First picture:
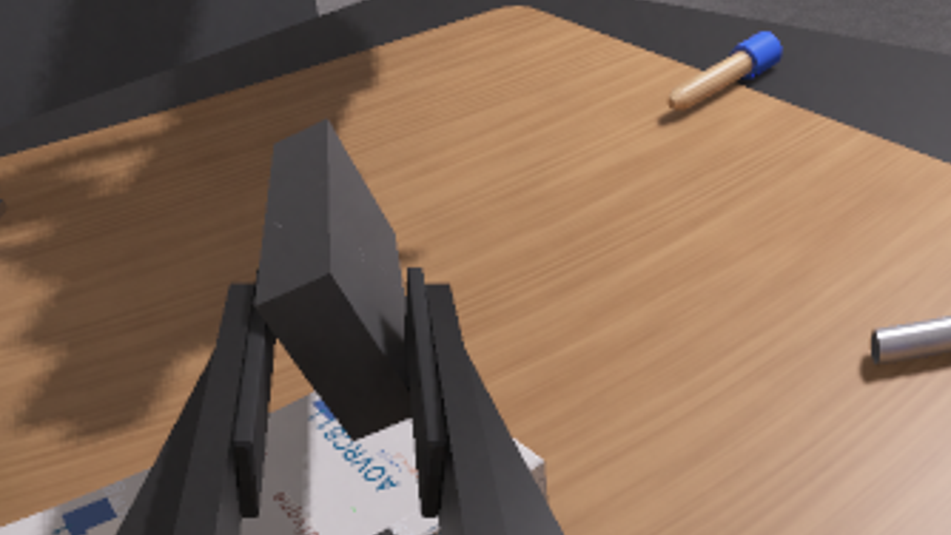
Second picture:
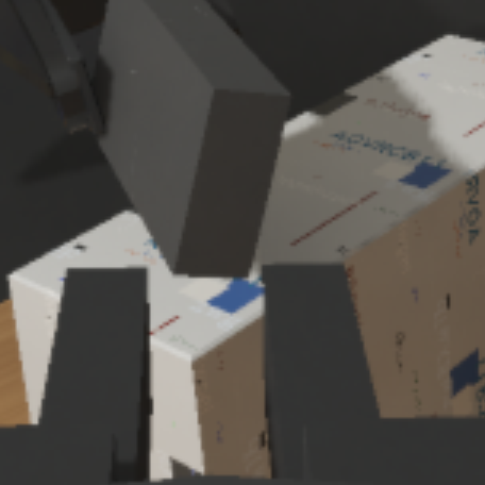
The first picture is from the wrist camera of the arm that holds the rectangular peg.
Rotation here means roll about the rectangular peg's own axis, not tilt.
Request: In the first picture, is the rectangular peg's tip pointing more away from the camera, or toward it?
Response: Away
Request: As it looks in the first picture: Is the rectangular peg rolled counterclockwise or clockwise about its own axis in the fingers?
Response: Counterclockwise
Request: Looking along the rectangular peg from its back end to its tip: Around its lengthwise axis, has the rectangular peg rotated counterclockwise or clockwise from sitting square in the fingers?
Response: Counterclockwise
